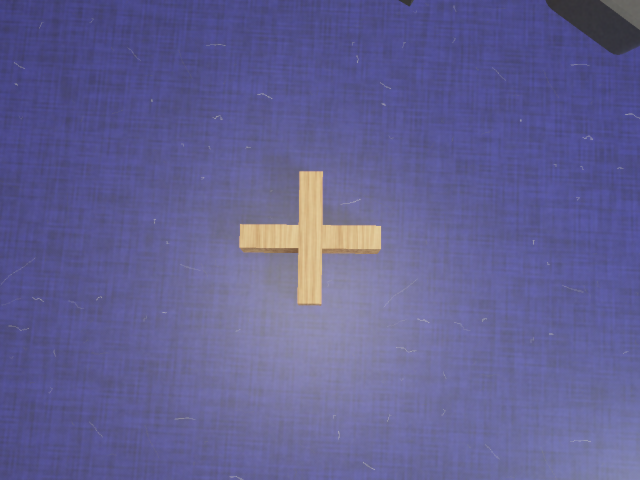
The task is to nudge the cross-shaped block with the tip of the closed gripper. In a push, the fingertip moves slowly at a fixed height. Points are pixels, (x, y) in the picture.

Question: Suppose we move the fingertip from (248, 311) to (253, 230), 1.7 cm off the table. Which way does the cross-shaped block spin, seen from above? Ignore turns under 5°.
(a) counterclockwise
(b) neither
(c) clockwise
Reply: c
